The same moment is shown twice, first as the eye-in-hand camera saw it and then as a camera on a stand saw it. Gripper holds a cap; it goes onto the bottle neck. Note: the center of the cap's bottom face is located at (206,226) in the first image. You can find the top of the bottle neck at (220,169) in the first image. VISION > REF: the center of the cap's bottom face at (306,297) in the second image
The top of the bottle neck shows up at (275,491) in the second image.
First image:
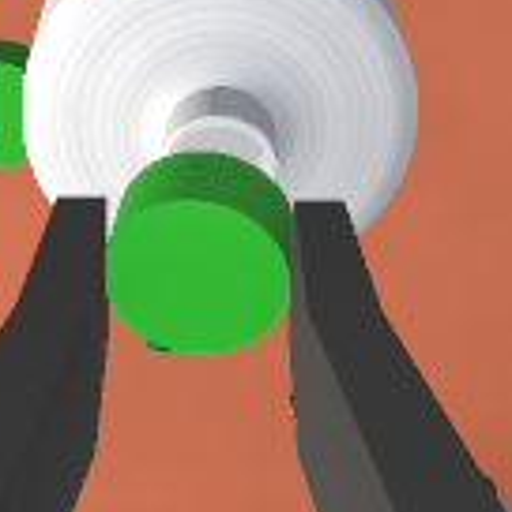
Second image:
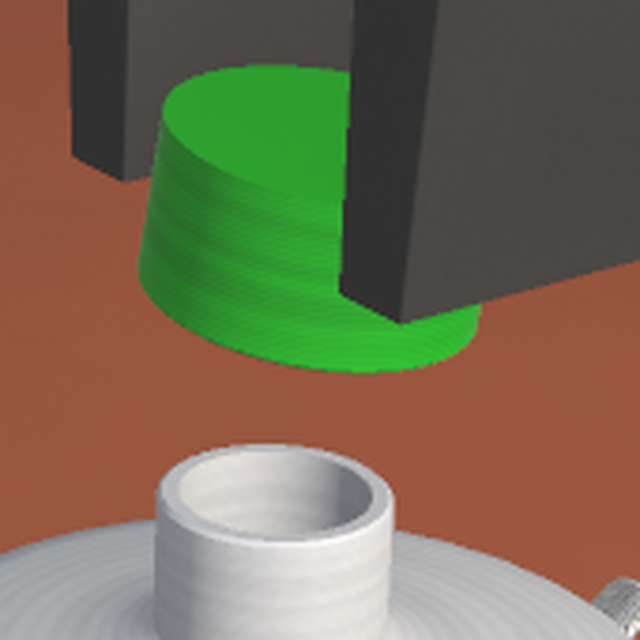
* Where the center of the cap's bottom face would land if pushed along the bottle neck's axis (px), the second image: (297,499)
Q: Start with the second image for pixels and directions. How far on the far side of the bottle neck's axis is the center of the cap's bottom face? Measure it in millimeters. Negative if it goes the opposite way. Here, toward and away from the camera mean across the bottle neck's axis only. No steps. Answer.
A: -1.0
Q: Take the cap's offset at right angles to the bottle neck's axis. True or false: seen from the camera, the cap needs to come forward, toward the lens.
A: False
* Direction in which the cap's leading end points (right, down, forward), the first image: [0.11, -0.53, 0.84]
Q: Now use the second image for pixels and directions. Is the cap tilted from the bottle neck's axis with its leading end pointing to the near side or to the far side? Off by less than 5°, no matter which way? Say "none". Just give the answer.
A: none
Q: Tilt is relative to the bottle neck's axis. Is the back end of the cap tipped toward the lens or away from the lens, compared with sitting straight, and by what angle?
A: Toward the lens, 2°
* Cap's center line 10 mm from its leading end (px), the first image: (196,274)
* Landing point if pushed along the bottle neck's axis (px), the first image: (206,173)
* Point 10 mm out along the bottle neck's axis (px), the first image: (220,207)
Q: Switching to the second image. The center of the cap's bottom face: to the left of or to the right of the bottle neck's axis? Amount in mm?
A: Right, 1.4 mm
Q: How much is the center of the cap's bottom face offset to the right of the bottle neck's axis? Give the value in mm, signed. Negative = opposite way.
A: 1.4
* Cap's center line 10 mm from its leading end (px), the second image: (333,150)
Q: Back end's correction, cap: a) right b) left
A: b
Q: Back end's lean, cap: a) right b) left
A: a
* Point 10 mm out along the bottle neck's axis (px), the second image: (281,348)
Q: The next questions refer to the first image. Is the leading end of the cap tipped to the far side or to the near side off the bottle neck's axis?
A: Near side
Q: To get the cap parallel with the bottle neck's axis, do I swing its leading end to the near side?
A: No
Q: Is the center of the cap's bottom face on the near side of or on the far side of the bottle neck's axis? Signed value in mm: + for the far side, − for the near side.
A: 0.4
